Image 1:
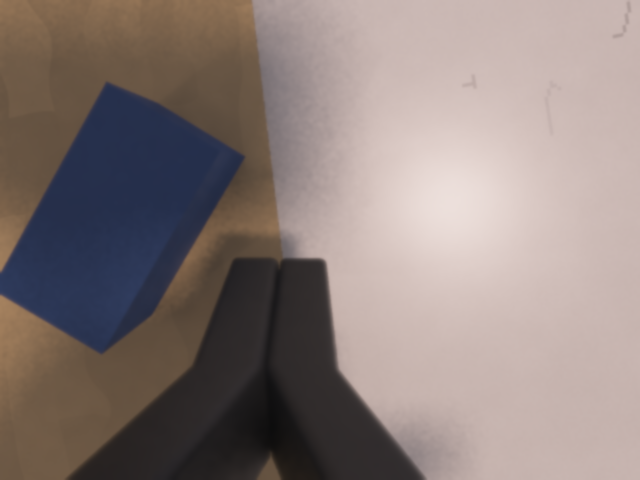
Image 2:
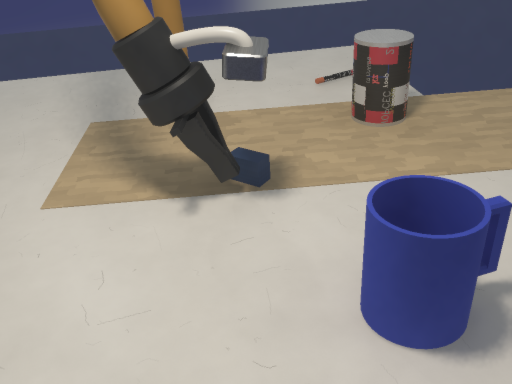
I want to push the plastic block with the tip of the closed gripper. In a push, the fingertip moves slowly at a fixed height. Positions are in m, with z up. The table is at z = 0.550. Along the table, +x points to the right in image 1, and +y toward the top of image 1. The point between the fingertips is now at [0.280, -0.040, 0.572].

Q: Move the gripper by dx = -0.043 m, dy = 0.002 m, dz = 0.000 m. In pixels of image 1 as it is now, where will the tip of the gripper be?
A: [56, 292]

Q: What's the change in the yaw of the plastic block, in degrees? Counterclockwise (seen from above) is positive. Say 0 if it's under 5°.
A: -49

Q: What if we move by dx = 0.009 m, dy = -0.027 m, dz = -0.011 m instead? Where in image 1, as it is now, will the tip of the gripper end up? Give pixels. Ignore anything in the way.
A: [330, 421]

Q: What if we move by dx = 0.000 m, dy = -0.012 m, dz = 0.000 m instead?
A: [281, 368]
